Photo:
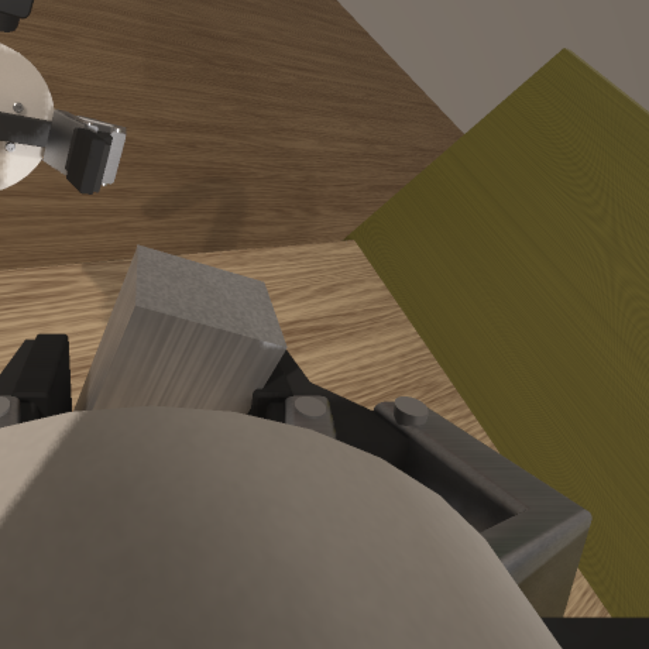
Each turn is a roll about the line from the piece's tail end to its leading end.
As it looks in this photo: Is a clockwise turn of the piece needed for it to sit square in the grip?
no
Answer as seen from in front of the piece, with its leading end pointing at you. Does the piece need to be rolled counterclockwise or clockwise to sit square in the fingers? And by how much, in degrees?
clockwise, 19 degrees
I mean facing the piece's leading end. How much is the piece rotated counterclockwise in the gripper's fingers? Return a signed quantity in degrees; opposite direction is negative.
19
